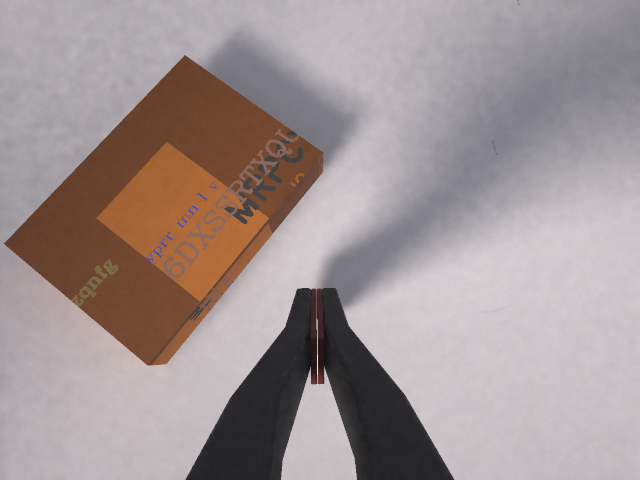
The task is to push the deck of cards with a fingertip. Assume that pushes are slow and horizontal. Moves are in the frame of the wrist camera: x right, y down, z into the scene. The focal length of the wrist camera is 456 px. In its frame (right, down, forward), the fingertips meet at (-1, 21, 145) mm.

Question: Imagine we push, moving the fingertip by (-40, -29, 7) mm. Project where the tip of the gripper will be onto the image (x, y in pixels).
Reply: (196, 216)

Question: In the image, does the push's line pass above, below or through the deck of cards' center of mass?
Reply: Through it

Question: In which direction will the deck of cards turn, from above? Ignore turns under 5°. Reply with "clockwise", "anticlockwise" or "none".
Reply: none
